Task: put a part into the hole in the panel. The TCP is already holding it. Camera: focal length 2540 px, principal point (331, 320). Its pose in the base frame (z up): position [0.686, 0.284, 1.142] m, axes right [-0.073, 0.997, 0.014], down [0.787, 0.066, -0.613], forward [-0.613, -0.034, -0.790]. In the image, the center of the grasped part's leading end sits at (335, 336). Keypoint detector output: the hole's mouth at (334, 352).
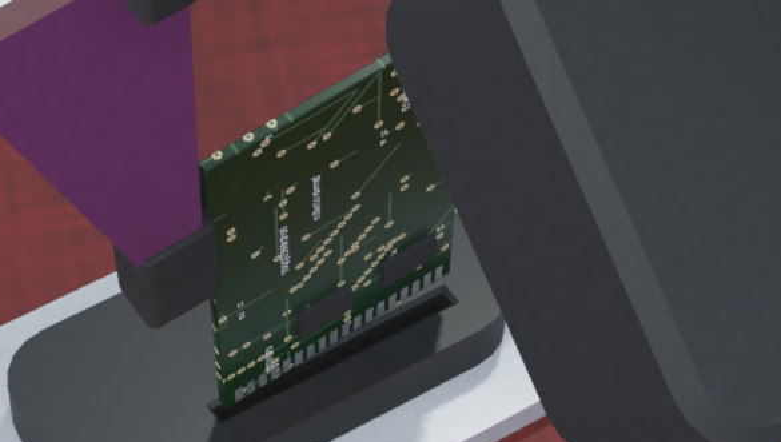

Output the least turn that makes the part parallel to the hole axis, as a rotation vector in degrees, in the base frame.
[0, -11, 0]

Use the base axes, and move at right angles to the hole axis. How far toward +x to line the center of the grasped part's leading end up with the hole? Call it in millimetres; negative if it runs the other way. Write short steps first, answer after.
Move to the right ≈ -0.1 mm, along [-0.05, 1.00, 0.00]
Move away from the viewer ≈ 0.1 mm, along [-1.00, -0.05, 0.00]
x: -0.1 × -0.05 + 0.1 × -1.0 = -0.1 mm
Answer: -0.1

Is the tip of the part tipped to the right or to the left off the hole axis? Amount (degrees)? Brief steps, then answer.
Tip at (335, 336)
50 mm back along its center line: (336, 155)
If it were straight, that would be at (341, 94)
The difference has a component of 4.2 px to the left
At about 7.99 px/mm, that's 4.2 / 7.99 = 0.5 mm
Its upper end leans asin(0.5 / 50) = 1° that way, so its tip points to the right
Answer: Right, 1 deg

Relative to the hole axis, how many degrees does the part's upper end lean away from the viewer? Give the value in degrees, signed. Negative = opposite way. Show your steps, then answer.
Tip at (335, 336)
50 mm back along its center line: (336, 155)
If it were straight, that would be at (341, 94)
The difference has a component of 55.8 px toward the viewer
At about 5.93 px/mm, that's 55.8 / 5.93 = 9.4 mm
Its upper end leans asin(9.4 / 50) = 11° that way, so its tip points away from the viewer
Answer: -11

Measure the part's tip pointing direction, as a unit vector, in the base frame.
[-0.19, 0.00, -0.98]

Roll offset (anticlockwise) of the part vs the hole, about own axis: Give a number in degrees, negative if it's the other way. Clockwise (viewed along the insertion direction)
1

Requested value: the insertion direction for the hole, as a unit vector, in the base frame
[0.00, 0.00, -1.00]
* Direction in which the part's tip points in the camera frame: [0.00, 0.45, 0.89]
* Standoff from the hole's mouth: 4.0 mm
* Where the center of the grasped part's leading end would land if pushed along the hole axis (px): (335, 353)
